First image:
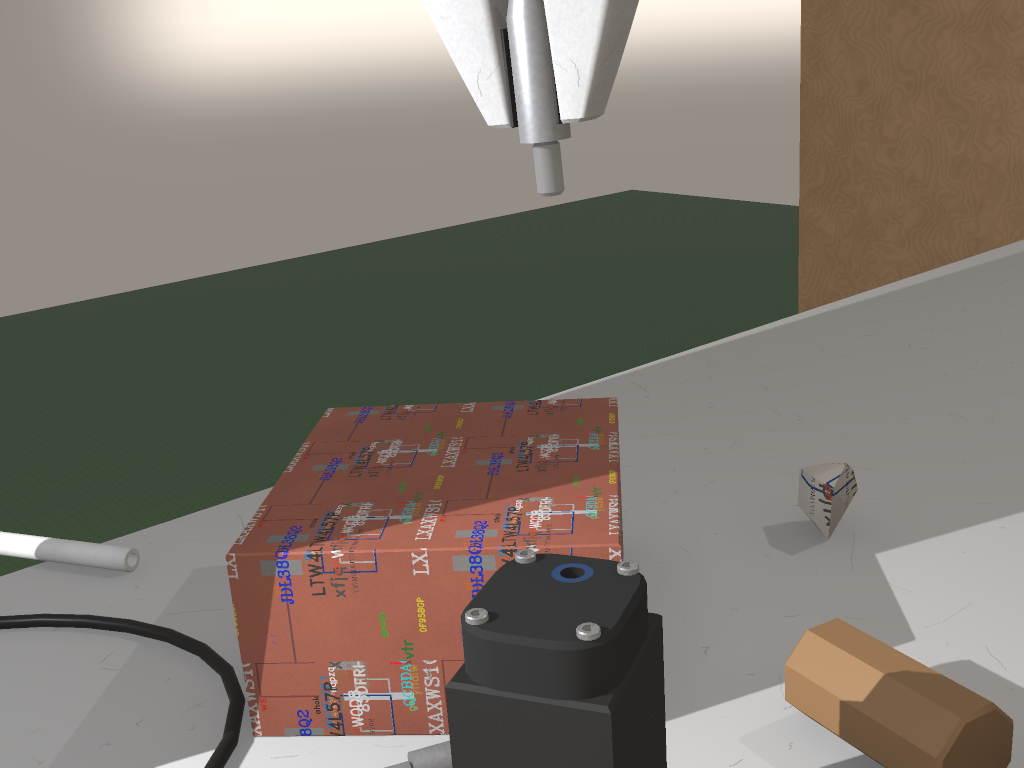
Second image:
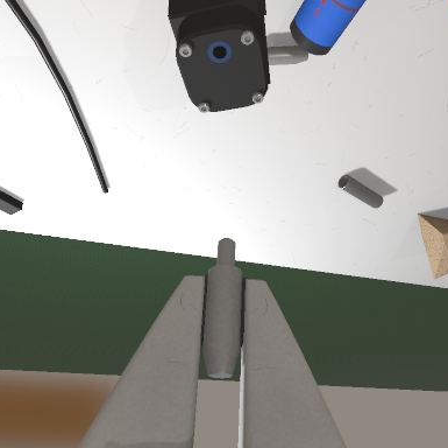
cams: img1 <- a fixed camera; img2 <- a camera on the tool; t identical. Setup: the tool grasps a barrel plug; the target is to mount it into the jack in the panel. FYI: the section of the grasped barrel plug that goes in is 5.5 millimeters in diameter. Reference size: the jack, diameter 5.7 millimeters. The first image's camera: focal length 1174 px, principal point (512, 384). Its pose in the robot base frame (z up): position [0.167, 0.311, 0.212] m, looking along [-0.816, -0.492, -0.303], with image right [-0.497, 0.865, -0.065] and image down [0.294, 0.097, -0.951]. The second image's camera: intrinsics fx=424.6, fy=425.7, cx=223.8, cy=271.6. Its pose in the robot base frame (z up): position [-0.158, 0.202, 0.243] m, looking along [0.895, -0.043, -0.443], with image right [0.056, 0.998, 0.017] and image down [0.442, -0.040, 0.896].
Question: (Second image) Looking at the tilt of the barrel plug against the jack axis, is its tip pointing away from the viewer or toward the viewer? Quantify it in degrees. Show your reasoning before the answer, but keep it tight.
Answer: If it were straight, the barrel plug would be seen about 60° from end-on
It's seen about 59° from end-on
Its tail end leans 60 - 59 = 1° toward the viewer, so its tip points away from the viewer
Answer: away, 1°
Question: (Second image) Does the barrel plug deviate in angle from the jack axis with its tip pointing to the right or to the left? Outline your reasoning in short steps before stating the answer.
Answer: Tip at (226, 241)
30 mm back along its center line: (222, 332)
If it were straight, that would be at (229, 333)
The difference has a component of 6.8 px to the left
At about 3.55 px/mm, that's 6.8 / 3.55 = 1.9 mm
Its tail end leans asin(1.9 / 30) = 4° that way, so its tip points to the right
Answer: right
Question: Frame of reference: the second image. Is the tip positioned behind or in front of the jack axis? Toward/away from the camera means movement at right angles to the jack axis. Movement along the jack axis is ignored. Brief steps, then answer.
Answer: The second image: tip at (226, 241), jack at (219, 52)
The first image: tip at (551, 195), jack at (572, 572)
Let g be the gap along the axis, d the offset away from the second image's camera, and s the offset to the right in the second image
s ≈ 1.1 mm
In the second image it looks 52.4 mm out along the axis: 0.59 g + 0.81 d = 52.4
In the first image it looks 75.6 mm out along the axis: 0.89 g - 0.39 d - 0.23 s = 75.6
Solving: g = 86.1 mm, d = 2.0 mm
Answer: behind
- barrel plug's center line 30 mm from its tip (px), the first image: (535, 41)
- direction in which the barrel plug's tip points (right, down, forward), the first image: [0.12, 0.96, 0.26]
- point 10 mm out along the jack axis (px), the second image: (220, 69)
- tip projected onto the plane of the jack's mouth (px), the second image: (222, 56)
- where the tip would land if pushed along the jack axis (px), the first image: (572, 577)
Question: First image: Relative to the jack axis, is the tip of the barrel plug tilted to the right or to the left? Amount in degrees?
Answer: right, 3°
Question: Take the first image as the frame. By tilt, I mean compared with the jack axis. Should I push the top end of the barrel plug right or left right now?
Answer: Right
